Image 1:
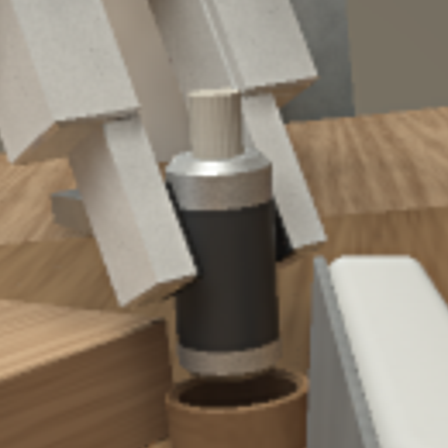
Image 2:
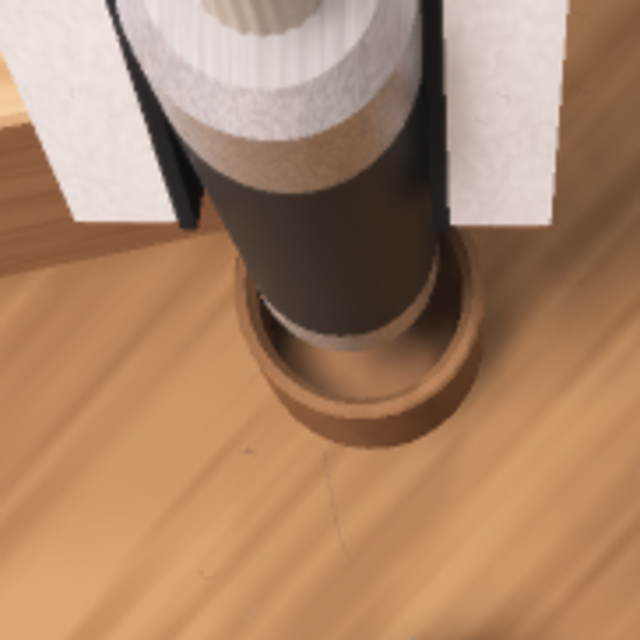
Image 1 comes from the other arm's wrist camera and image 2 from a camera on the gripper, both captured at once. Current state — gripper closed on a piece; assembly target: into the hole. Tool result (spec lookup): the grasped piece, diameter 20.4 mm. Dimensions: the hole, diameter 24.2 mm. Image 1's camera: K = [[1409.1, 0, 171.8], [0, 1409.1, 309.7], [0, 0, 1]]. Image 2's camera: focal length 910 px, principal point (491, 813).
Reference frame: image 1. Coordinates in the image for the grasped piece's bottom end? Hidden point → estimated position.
(230, 367)

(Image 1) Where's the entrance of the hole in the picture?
(237, 387)

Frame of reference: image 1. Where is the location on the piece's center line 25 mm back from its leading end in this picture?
(223, 246)

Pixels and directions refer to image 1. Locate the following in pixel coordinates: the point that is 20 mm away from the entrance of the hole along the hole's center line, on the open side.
(227, 291)

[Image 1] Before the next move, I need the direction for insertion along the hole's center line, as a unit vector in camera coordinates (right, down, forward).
[0.11, 0.97, 0.23]

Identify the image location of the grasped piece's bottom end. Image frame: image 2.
(347, 261)

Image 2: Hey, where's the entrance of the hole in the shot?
(359, 287)

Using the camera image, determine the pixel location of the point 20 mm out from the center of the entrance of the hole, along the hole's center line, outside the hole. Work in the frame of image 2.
(331, 181)

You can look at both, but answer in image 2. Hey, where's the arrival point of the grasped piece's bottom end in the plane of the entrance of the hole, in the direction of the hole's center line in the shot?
(352, 280)

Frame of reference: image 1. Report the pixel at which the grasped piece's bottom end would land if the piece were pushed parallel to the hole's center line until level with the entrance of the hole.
(232, 387)

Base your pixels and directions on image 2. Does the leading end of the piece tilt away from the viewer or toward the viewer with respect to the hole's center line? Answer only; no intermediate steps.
Away

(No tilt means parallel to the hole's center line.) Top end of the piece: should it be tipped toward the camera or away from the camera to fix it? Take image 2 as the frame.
away

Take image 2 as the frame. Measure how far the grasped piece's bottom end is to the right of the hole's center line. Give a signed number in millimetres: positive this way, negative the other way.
-0.5

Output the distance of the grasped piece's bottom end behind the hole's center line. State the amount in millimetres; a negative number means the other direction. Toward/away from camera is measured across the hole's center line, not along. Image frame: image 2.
0.9

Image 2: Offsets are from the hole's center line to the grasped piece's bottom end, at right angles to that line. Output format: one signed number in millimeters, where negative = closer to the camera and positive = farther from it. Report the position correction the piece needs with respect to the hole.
-0.9

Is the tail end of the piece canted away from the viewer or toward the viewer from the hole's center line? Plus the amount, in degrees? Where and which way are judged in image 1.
2 degrees toward

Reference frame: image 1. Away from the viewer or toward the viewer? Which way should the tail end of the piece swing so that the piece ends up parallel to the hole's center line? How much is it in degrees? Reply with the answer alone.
2 degrees away
